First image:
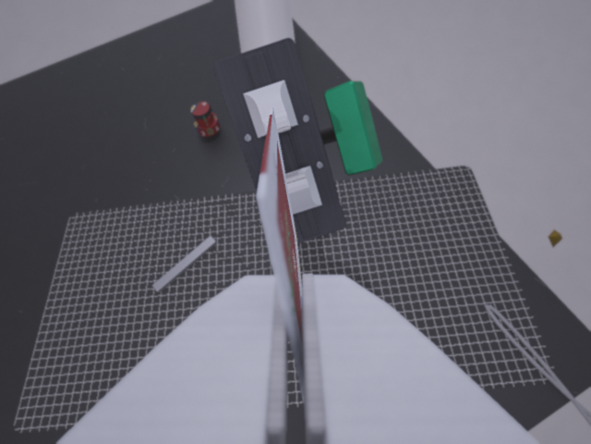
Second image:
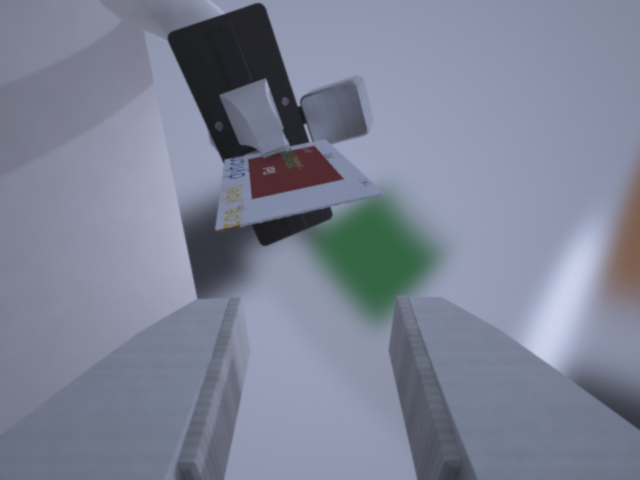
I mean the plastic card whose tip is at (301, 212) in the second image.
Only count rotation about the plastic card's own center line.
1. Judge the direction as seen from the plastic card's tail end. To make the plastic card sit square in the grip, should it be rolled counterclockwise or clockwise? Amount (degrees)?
clockwise, 8.7 degrees
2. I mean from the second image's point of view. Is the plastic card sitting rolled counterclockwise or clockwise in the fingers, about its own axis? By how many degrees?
clockwise, 8.7 degrees
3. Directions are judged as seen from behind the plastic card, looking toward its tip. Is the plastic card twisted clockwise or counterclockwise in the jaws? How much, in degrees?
counterclockwise, 8.7 degrees
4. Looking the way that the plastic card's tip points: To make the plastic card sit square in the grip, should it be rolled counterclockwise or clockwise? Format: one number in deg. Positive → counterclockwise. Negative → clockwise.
-8.7
